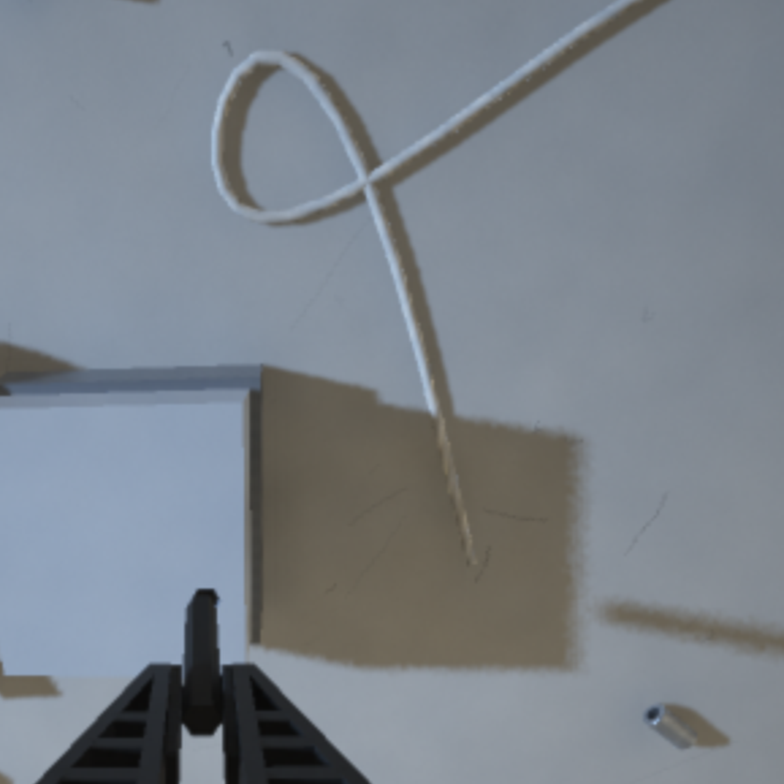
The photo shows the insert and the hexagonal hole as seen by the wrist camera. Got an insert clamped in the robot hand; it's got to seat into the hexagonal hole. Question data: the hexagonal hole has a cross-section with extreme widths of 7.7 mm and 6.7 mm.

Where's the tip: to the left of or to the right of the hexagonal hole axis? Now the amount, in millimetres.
Left, 0.6 mm
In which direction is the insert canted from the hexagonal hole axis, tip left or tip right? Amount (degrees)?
Left, 6 deg
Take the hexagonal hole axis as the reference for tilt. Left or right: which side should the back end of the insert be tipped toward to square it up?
Left
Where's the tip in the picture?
(201, 608)
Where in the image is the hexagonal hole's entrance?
(206, 600)
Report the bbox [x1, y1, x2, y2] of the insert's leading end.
[186, 595, 215, 620]
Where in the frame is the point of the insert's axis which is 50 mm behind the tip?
(201, 711)
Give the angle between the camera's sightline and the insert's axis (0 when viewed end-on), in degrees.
21 deg
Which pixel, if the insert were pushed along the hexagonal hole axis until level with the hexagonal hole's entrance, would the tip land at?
(205, 594)
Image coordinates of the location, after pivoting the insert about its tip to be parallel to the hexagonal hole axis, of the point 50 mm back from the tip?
(171, 709)
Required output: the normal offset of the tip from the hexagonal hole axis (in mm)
1.7 mm
